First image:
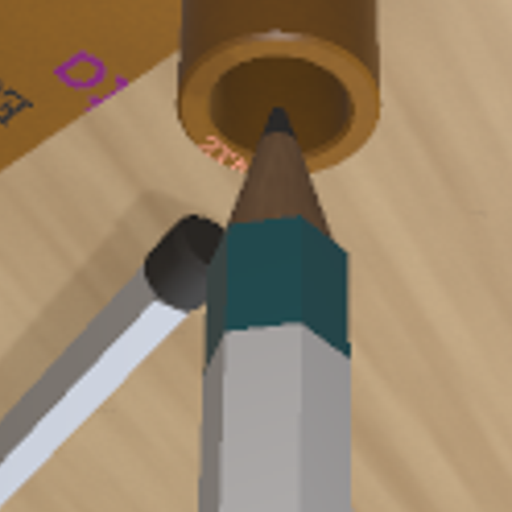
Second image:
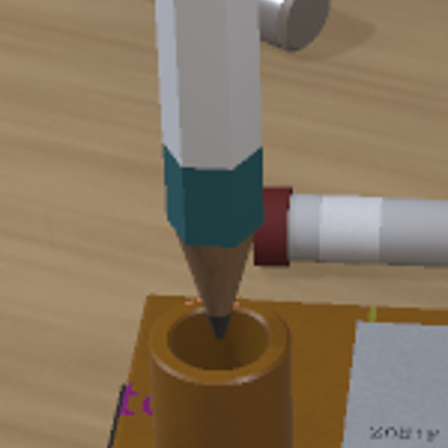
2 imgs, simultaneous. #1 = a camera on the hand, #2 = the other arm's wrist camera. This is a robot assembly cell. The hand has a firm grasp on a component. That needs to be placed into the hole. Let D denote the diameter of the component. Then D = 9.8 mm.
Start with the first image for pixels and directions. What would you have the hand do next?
It's lined up and straight, so push it straight in.
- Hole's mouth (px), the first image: (278, 110)
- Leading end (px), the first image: (278, 111)
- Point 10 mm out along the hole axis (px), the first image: (277, 209)
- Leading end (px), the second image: (220, 336)
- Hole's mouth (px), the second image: (219, 337)
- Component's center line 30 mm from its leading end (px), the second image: (210, 93)
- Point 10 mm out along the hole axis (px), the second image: (217, 260)
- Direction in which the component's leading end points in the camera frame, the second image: [-0.01, 0.78, 0.63]
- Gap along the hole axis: 0 mm
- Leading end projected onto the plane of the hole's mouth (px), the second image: (220, 337)
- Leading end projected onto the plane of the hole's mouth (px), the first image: (278, 110)
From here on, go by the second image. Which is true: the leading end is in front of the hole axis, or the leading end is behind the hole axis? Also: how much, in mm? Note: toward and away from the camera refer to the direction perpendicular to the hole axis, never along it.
0 mm
